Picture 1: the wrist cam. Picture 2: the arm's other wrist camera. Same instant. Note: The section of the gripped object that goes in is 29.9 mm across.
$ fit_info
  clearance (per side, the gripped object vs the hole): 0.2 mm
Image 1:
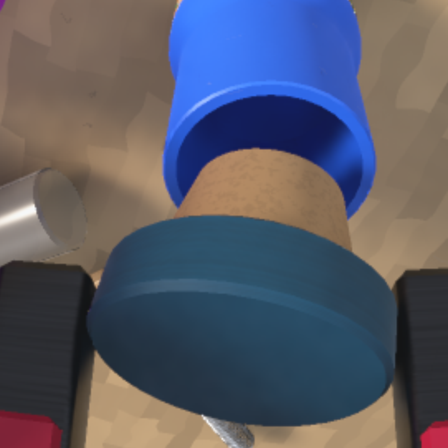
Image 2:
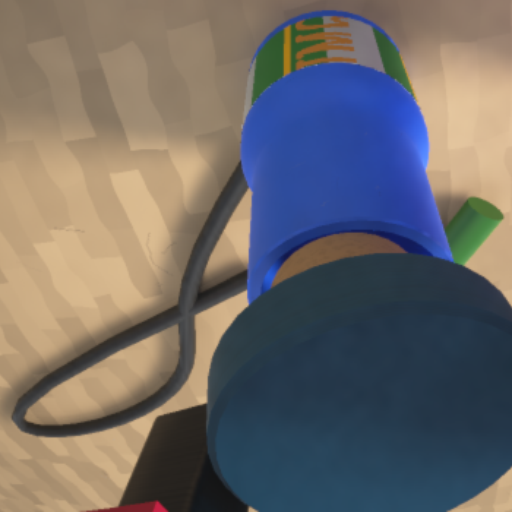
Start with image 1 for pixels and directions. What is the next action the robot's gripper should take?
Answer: Tilt the gripped object's rear end 9.6 deg right and 9.0 deg toward the camera, pivoting on its leading end. Shift the gripped object 3 mm toward the camera. Then slide it straight in.
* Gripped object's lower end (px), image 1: [268, 201]
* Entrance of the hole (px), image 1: [269, 174]
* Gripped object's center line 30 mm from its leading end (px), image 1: [235, 369]
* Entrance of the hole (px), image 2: [353, 297]
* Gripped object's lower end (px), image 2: [346, 298]
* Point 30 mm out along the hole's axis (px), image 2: [376, 462]
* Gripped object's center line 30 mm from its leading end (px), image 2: [387, 443]
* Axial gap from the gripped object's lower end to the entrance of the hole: 3 mm
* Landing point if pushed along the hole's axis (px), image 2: [344, 285]
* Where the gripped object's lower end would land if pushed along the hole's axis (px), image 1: [268, 190]
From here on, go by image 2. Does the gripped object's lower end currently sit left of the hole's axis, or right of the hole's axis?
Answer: Left
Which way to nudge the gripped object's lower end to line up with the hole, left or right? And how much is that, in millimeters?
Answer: Right, 1 mm
